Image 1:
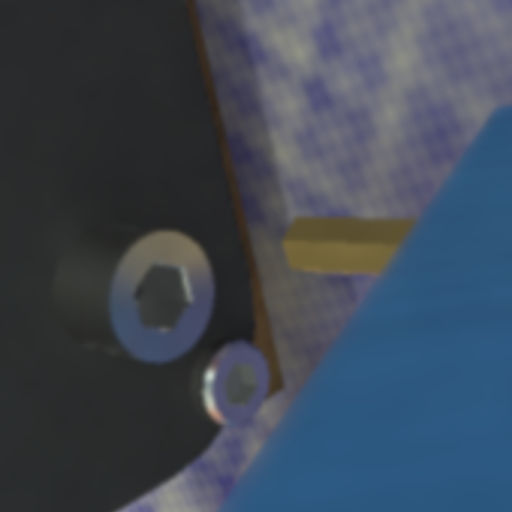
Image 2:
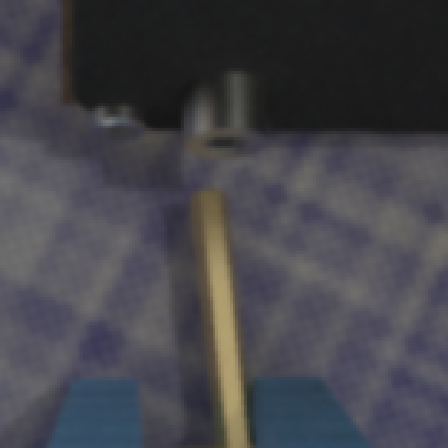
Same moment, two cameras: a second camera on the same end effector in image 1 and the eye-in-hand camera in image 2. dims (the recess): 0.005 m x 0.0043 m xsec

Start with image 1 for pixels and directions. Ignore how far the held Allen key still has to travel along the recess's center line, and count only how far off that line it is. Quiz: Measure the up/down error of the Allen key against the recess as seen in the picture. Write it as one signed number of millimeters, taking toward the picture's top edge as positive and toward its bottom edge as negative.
+5.3 mm
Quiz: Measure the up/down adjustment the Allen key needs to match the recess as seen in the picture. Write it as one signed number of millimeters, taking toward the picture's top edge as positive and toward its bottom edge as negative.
-5.3 mm
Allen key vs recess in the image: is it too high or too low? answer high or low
high
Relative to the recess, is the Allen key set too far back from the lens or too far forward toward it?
Too far back from the lens, 10.6 mm.
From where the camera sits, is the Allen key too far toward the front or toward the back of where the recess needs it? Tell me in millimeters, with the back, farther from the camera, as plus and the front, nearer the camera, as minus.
+10.6 mm
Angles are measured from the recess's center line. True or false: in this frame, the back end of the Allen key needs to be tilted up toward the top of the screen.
False
